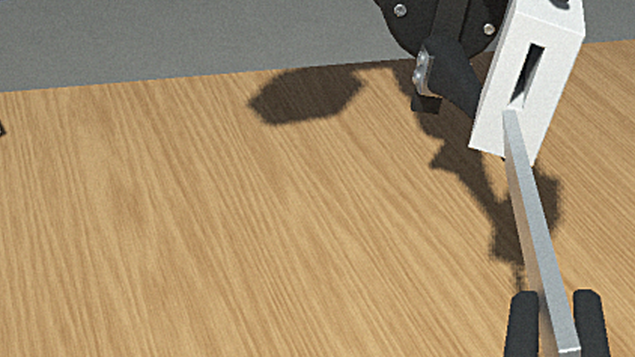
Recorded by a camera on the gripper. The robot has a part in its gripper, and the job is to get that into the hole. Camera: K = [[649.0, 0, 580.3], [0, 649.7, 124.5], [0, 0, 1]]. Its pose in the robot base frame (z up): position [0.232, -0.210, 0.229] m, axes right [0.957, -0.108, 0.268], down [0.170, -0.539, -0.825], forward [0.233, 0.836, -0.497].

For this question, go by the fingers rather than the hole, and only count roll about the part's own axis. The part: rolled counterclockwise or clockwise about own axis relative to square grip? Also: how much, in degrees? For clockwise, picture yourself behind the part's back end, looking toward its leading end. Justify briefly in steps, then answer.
Across its leading end, its midline runs from (503, 141) to (516, 140)
Square in the fingers, that would run from (503, 141) to (516, 140)
So it's rolled about 0°
=> 0 degrees
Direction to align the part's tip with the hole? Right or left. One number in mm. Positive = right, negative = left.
2.4
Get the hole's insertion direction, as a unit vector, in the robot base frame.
[0.09, 0.99, -0.06]
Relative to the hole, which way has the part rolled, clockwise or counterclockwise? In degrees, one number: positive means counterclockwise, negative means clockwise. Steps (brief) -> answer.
Across its leading end, its midline runs from (503, 141) to (516, 140)
Matched to the hole, that would run from (503, 139) to (516, 142)
So it's rolled about 20° counterclockwise
=> 20
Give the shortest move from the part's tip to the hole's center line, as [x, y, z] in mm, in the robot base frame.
[0.7, 0.8, 14.6]
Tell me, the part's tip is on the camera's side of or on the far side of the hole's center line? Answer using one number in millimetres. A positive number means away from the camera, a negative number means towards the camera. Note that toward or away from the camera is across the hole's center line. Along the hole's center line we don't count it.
14.5
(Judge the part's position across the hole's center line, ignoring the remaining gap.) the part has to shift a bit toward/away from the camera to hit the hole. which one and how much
toward, 14.5 mm
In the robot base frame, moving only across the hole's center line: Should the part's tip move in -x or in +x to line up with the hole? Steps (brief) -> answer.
Move right ≈ 2.4 mm, along [0.99, -0.09, 0.12]
Move away from the camera ≈ -14.5 mm, along [0.12, -0.07, -0.99]
x: 2.4 × 0.99 + -14.5 × 0.12 = 0.6 mm
=> +x
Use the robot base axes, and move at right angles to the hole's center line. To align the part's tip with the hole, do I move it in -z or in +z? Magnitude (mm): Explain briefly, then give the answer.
Move right ≈ 2.4 mm, along [0.99, -0.09, 0.12]
Move away from the camera ≈ -14.5 mm, along [0.12, -0.07, -0.99]
z: 2.4 × 0.12 + -14.5 × -0.99 = 14.6 mm
=> 14.6 mm +z
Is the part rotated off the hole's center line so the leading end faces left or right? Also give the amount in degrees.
11 degrees left
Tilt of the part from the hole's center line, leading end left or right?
left
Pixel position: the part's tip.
(510, 140)
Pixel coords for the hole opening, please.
(526, 78)
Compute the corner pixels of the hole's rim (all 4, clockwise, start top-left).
(531, 43), (545, 48), (521, 110), (508, 106)
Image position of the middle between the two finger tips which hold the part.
(556, 298)
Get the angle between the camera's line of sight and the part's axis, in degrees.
31
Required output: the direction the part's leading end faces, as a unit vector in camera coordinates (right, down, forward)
[-0.21, -0.48, 0.85]
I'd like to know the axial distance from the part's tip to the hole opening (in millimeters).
9.2
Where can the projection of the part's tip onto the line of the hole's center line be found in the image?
(524, 92)
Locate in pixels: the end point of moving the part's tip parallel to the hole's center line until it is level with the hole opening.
(512, 124)
